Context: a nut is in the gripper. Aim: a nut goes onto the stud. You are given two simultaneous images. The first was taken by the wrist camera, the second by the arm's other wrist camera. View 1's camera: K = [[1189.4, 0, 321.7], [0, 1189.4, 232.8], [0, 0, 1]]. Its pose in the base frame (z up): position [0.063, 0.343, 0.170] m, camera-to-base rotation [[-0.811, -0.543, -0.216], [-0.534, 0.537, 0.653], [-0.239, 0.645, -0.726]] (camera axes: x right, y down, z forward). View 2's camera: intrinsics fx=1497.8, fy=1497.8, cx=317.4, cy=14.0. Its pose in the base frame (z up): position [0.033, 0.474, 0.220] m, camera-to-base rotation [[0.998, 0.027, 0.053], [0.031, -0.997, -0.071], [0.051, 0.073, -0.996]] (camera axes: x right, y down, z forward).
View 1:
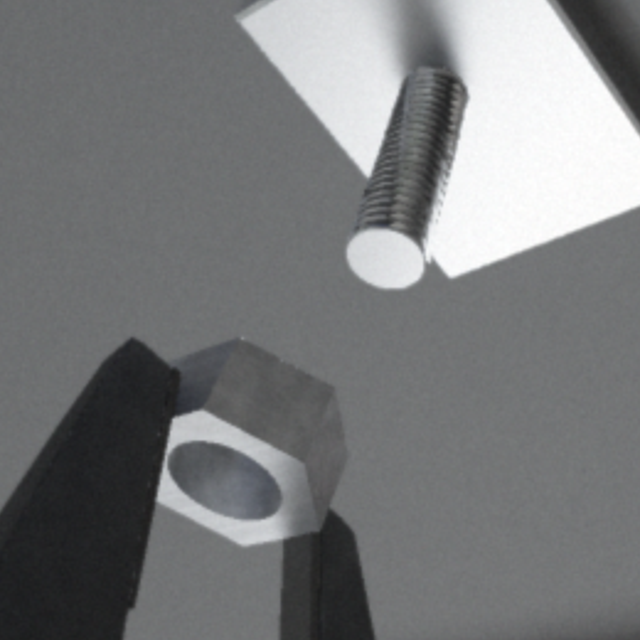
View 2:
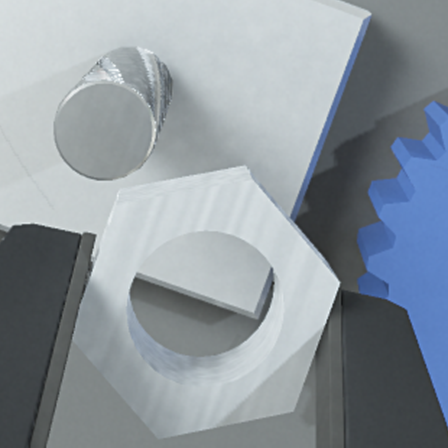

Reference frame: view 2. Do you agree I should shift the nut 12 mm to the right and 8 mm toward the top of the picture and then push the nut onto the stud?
No. That move goes the wrong way. Tilt the nut's tail end 3° to the left and 3° toward the bottom of the picture, pivoting on its leading end. Shift the nut 12 mm to the left and 8 mm toward the top of the picture. Then push it straight on.
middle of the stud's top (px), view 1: (385, 259)
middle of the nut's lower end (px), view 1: (258, 407)
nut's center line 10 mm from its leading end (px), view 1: (224, 480)
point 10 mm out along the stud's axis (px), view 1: (370, 309)
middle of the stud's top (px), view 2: (104, 131)
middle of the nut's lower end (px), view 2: (201, 284)
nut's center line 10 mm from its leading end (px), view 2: (205, 308)
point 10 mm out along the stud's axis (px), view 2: (95, 145)
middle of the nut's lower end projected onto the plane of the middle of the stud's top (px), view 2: (211, 196)
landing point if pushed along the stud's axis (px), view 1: (342, 181)
